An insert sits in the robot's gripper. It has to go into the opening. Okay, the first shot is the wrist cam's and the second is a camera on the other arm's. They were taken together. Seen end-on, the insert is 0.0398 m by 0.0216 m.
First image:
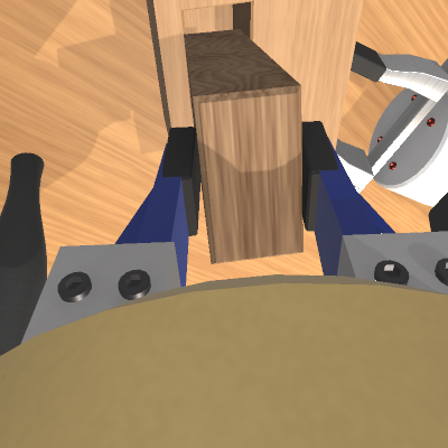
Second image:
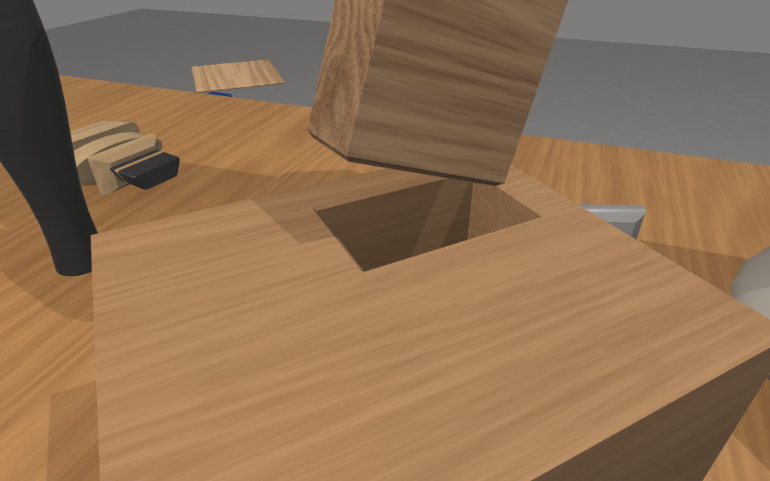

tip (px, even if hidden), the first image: [215, 81]
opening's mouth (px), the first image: [220, 58]
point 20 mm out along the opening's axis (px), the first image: [232, 84]
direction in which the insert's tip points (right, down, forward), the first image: [-0.10, -0.37, 0.93]
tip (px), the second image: [405, 162]
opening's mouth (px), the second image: [428, 210]
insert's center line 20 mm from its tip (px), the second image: [431, 70]
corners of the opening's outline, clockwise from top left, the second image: [316, 206], [474, 168], [543, 213], [364, 268]
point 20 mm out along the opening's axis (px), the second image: [432, 127]
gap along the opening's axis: 10.9 mm
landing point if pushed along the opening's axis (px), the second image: [405, 205]
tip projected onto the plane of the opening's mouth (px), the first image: [210, 67]
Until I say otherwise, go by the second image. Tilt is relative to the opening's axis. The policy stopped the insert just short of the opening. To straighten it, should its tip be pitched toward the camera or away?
Its tip should be pitched away from the camera.
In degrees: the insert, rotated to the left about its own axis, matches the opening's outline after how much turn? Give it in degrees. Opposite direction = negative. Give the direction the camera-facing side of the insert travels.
-0.6
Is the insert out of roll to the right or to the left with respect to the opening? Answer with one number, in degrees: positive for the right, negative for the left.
-0.6
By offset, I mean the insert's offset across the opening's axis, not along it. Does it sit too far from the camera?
Yes.
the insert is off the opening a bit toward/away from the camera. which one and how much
away, 2.0 mm
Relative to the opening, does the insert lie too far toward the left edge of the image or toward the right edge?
It lies too far toward the left edge.
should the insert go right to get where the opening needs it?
yes
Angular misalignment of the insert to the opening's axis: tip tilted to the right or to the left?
left
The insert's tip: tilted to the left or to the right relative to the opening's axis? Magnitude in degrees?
14.1° left
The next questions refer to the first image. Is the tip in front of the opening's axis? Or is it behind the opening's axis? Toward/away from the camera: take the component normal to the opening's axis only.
behind
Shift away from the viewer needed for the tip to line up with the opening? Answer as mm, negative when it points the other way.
-2.1
